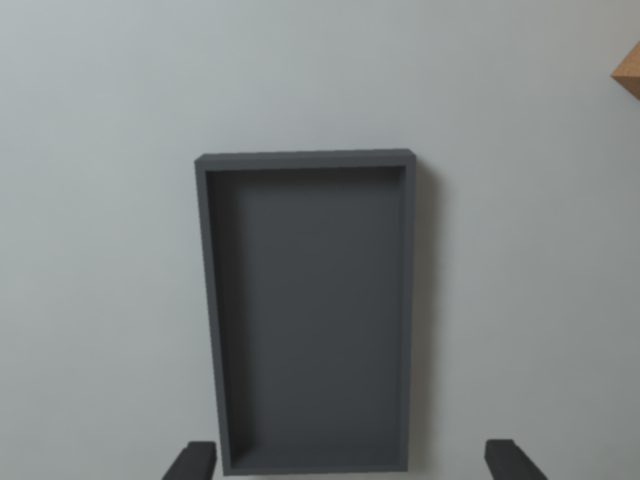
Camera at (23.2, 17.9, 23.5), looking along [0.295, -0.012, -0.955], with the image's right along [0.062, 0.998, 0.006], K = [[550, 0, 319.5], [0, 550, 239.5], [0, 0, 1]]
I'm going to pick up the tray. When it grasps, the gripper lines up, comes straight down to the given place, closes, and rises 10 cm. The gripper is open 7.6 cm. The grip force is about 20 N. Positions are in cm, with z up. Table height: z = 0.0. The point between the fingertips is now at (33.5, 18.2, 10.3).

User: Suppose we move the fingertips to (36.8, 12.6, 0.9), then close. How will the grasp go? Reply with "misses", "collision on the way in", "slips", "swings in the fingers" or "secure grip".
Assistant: secure grip
